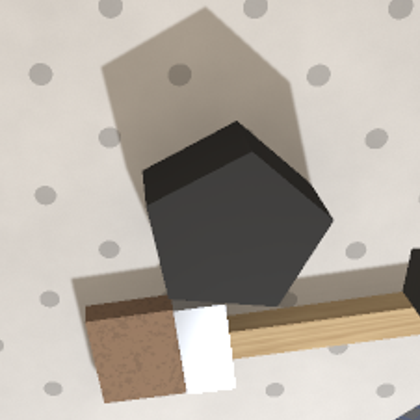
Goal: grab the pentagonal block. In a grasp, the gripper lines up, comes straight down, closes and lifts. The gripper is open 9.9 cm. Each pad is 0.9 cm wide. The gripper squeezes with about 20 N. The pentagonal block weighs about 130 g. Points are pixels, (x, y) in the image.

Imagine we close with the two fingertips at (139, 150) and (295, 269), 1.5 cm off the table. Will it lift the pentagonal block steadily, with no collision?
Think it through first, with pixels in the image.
Way in: clear.
The fingers overlap it by 1.7 cm from their tips.
Width at the pads: 7.5 cm
Once gripped, the pads press on it about 20° from head-on.
Weight: about 130 g
Center of mass: (228, 219), 0.1 cm horizontally from the middle of where it's gripped
The pads can hold that.
Answer: Yes
